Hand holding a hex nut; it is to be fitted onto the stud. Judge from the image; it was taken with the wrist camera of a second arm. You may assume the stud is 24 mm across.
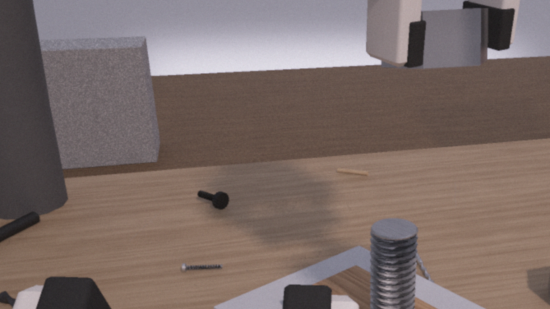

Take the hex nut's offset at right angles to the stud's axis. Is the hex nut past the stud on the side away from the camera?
No

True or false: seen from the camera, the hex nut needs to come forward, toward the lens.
False

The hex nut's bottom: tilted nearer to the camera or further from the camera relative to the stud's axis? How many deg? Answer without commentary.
nearer, 6.5°

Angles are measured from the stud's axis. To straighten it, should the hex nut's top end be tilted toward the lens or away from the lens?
Toward the lens, 6.5 degrees.

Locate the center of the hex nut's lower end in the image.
(435, 64)

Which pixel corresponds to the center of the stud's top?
(394, 227)

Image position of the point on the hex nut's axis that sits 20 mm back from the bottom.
(434, 11)

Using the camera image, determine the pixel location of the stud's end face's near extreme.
(393, 237)

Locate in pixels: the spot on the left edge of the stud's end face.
(372, 226)

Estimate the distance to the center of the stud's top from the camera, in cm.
30.5 cm

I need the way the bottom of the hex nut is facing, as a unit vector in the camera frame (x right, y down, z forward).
[0.05, 0.96, 0.29]

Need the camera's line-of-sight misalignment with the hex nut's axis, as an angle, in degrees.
85.8°

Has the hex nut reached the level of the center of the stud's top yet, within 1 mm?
no

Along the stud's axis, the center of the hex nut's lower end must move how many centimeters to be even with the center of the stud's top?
8.46 cm

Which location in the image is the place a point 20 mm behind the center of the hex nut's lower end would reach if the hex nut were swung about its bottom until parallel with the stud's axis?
(437, 12)

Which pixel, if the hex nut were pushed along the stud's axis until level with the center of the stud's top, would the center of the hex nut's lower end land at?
(426, 252)
